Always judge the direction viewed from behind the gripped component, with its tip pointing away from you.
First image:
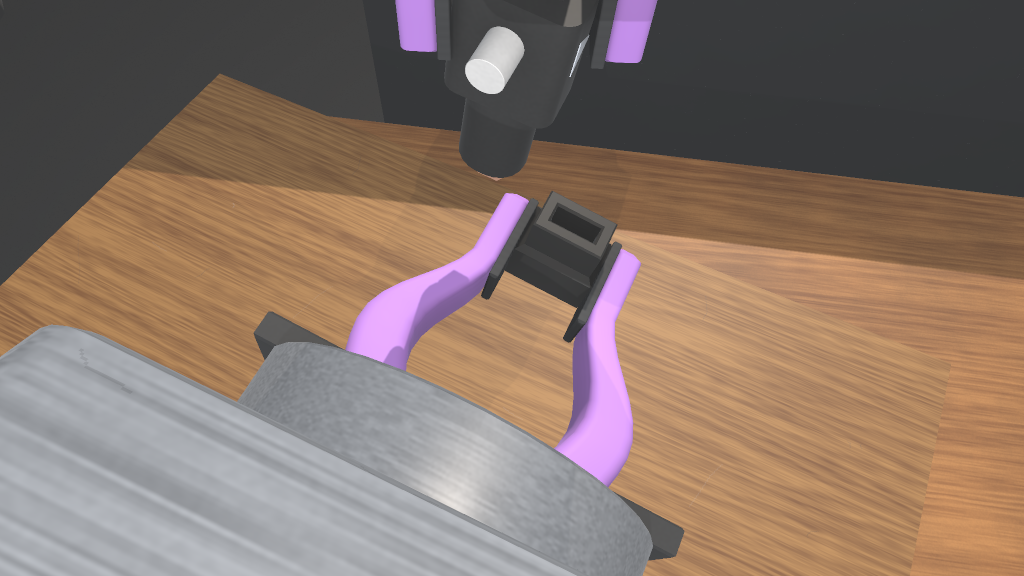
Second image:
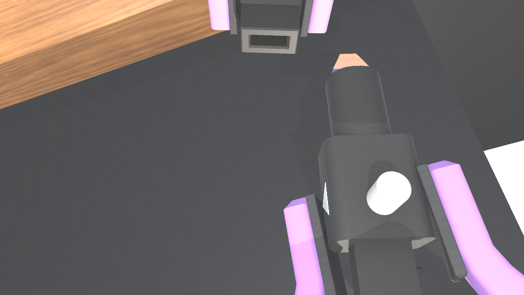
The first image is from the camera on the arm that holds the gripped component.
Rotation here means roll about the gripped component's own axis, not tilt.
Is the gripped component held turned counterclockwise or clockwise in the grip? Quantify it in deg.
21.8 deg clockwise
